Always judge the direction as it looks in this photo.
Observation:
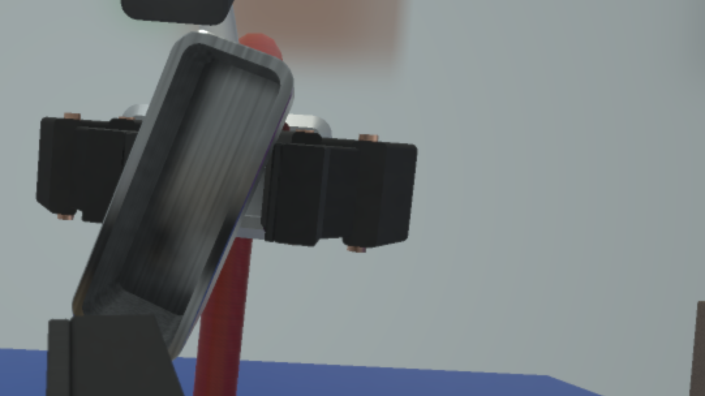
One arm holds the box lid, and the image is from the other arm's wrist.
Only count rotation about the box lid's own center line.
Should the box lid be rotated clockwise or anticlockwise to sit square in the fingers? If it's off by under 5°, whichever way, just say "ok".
anticlockwise
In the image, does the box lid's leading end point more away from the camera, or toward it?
toward
